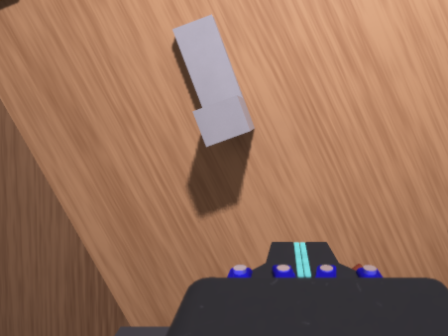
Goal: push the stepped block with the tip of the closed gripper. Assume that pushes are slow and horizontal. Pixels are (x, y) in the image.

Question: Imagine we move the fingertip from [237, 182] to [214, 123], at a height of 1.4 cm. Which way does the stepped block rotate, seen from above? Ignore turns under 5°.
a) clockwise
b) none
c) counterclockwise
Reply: a
